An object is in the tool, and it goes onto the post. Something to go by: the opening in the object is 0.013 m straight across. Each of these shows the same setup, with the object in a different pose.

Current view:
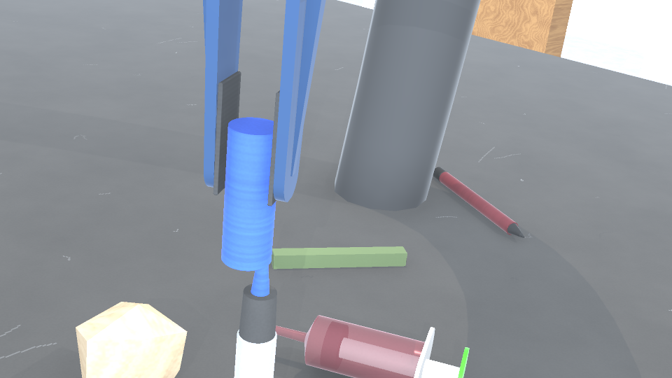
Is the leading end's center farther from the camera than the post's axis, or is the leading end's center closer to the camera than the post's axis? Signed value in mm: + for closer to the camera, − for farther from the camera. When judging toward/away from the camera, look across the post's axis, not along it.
-1.6

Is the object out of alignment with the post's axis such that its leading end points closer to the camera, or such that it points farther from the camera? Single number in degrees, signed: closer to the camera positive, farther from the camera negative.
0
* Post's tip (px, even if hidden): [262, 263]
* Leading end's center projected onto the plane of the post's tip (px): [246, 259]
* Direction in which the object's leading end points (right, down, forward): [-0.10, 0.91, 0.39]

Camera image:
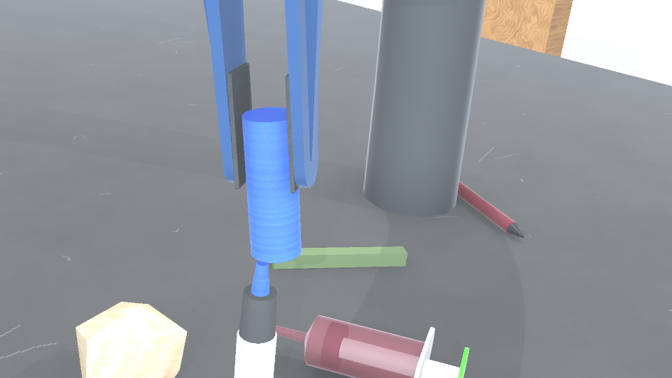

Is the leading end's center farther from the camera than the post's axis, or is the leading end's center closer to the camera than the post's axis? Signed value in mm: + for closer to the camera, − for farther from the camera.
+0.9

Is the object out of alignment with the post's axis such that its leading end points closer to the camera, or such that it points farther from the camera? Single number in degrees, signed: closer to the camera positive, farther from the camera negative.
+2
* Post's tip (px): [262, 263]
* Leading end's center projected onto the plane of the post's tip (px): [275, 265]
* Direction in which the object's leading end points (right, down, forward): [0.02, 0.93, 0.37]

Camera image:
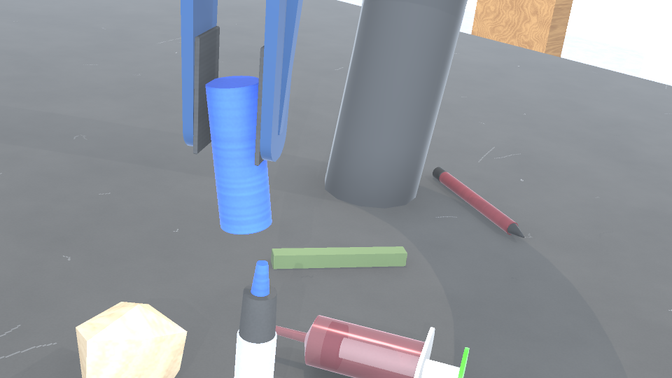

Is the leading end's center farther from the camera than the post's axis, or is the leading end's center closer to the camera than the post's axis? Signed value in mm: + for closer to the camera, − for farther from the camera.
+0.3

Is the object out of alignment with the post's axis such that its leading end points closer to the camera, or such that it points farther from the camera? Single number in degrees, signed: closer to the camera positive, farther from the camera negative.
+3
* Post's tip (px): [262, 263]
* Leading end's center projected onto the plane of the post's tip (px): [243, 262]
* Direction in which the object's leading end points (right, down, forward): [0.04, 0.93, 0.36]

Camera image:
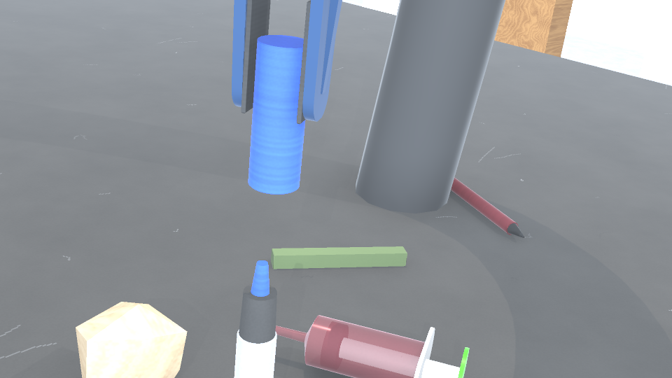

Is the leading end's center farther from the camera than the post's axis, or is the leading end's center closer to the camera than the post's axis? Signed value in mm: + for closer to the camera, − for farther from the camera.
-4.4

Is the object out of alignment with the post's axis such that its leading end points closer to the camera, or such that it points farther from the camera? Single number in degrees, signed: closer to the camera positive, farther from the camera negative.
0
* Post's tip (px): [262, 263]
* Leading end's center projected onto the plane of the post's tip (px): [268, 256]
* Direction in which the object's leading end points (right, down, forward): [-0.10, 0.91, 0.39]

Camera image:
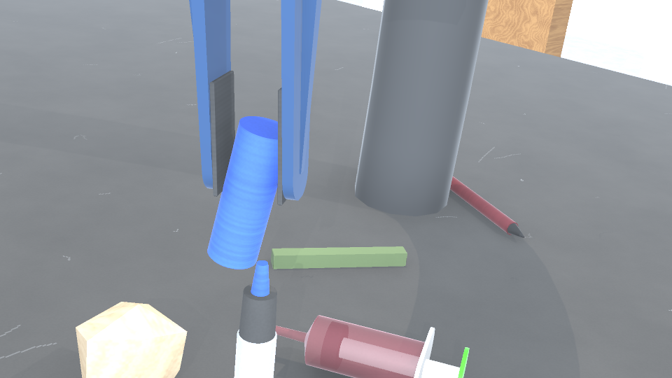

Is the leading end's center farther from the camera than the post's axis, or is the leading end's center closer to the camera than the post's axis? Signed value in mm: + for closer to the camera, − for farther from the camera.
-1.0

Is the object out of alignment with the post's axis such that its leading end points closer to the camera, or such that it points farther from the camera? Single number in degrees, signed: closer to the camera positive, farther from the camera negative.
-2
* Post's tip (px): [262, 263]
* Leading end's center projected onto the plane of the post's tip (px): [231, 259]
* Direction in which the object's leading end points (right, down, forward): [-0.28, 0.87, 0.40]
